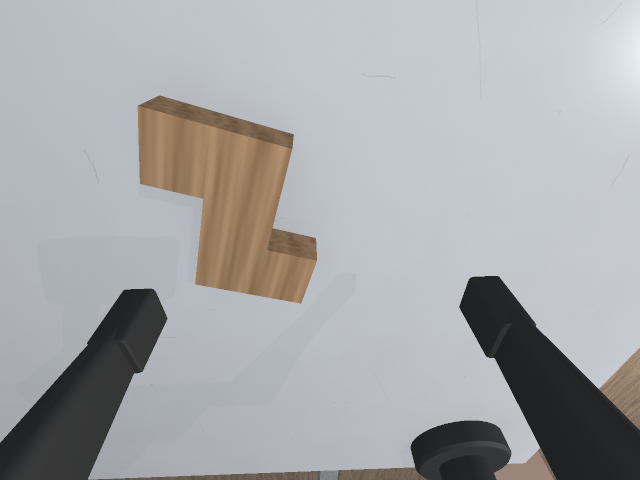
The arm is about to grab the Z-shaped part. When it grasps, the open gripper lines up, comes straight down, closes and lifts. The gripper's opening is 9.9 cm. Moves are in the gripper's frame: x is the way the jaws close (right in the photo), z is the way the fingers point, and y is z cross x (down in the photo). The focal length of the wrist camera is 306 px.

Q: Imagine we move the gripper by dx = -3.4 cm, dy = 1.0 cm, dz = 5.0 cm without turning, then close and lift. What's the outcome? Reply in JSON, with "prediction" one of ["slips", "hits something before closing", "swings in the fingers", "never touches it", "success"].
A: {"prediction": "success"}

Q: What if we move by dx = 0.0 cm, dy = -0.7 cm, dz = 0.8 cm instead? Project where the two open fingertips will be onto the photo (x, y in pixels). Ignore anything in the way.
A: (165, 270) and (458, 260)

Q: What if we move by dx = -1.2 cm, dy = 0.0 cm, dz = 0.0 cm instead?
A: (125, 305) and (427, 294)

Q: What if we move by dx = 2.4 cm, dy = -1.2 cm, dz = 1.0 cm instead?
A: (237, 253) and (530, 243)

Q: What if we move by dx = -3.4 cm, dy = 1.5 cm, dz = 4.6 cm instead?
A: (137, 256) and (345, 249)

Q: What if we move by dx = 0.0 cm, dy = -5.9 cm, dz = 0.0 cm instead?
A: (77, 110) and (530, 99)

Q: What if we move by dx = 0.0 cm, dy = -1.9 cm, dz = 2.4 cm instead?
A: (172, 216) and (448, 207)
